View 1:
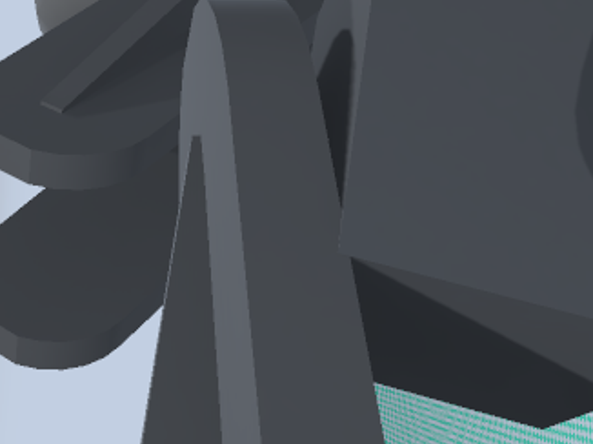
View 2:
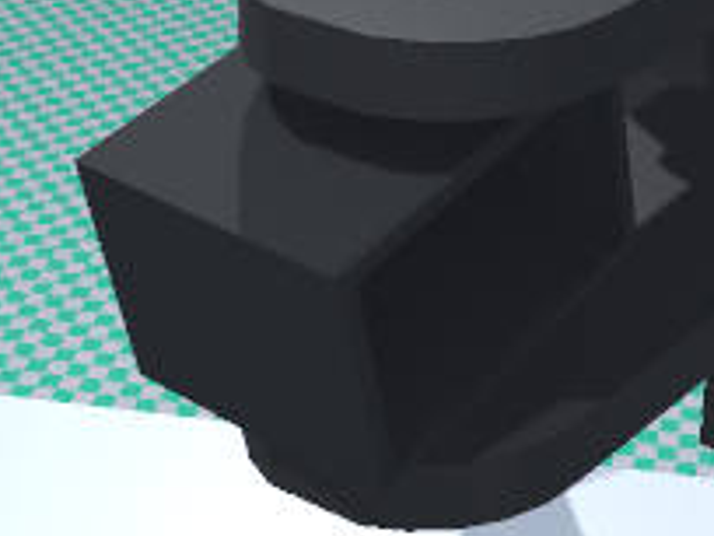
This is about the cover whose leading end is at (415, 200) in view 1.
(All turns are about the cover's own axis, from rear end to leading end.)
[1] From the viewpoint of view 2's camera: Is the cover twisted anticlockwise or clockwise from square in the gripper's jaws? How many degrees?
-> anticlockwise, 15 deg
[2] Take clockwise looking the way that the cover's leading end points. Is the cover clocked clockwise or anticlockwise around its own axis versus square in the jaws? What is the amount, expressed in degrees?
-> clockwise, 15 deg
